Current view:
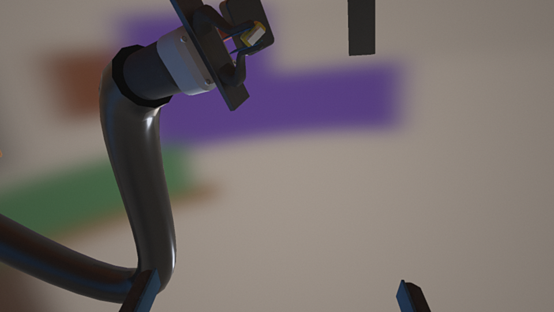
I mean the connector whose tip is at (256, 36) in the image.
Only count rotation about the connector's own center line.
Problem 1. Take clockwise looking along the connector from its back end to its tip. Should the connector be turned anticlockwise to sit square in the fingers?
yes

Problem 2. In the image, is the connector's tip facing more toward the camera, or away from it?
toward

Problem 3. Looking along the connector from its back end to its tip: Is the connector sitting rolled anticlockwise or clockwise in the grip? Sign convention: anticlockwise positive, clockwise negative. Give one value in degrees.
-19
